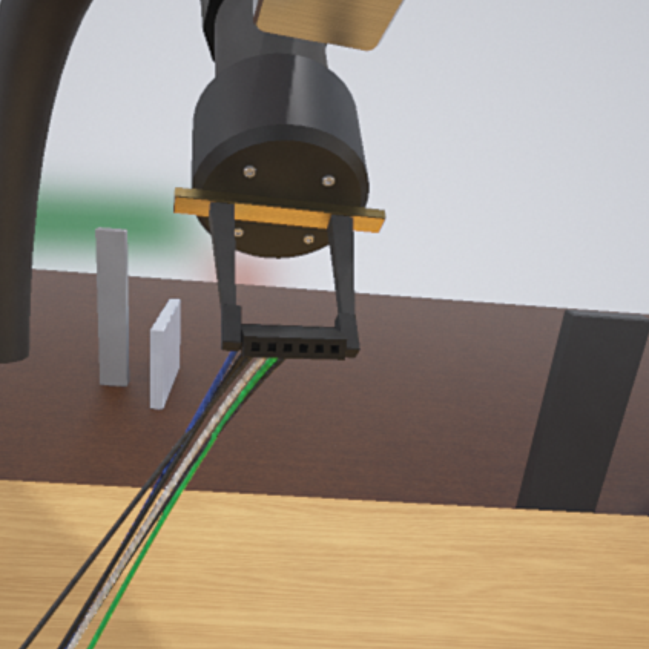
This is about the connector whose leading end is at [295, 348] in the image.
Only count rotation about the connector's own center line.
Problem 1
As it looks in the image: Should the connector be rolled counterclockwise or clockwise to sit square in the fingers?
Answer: Clockwise
